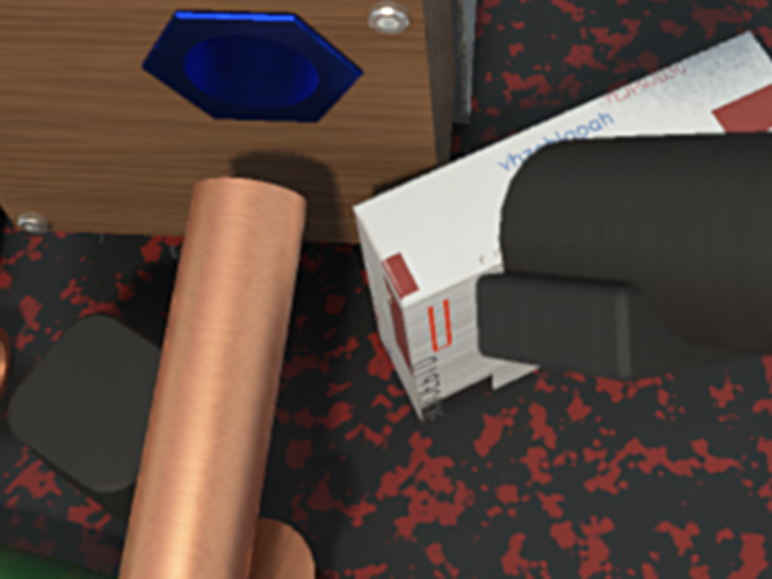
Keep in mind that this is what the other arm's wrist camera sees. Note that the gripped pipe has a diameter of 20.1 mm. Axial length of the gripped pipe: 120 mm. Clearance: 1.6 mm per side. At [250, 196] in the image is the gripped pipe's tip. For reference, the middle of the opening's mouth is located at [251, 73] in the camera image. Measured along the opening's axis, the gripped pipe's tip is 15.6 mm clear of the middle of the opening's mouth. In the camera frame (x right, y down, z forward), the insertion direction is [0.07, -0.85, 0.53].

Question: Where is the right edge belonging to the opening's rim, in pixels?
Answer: [317, 83]

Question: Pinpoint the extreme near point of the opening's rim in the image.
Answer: [256, 36]

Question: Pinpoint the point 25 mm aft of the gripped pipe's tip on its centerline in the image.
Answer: [226, 336]

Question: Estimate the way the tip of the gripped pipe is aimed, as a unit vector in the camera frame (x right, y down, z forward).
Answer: [0.12, -0.92, 0.37]

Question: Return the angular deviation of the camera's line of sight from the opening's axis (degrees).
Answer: 58°

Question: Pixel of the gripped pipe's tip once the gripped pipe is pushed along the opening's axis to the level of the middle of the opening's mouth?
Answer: [262, 120]

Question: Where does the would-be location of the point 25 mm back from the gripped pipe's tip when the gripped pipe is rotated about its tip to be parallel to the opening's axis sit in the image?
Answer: [230, 330]

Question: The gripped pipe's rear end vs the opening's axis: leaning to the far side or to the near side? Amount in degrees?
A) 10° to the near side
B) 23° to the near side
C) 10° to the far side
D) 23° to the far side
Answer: C

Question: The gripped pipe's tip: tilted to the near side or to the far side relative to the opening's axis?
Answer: Near side

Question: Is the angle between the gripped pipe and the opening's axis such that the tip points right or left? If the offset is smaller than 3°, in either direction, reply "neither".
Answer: neither

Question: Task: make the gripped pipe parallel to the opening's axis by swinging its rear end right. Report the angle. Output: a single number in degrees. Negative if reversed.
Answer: 1

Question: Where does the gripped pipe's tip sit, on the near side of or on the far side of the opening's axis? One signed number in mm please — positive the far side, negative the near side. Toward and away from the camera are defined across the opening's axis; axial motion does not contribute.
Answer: 15.8

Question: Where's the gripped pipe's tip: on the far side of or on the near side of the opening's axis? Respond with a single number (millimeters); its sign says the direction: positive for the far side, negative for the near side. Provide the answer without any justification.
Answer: 15.8
